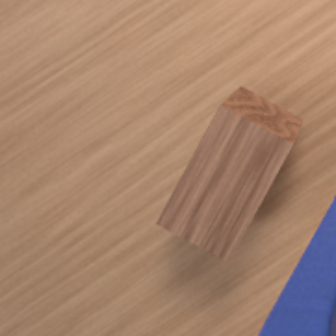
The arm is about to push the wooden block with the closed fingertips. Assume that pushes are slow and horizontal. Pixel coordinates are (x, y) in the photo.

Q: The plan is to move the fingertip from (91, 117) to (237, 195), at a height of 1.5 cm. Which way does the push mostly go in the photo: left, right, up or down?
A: right

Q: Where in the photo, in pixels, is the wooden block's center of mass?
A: (235, 167)

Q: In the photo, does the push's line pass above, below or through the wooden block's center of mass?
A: Below it

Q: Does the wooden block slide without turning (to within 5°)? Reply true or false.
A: false
